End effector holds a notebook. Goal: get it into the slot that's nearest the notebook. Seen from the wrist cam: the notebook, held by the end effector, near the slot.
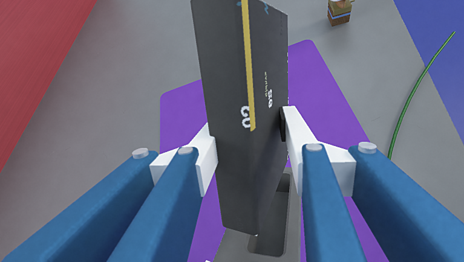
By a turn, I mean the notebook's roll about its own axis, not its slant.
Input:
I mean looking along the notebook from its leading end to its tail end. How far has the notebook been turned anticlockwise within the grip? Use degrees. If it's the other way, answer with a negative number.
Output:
17
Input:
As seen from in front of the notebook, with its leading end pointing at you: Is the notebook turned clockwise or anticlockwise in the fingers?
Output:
Anticlockwise
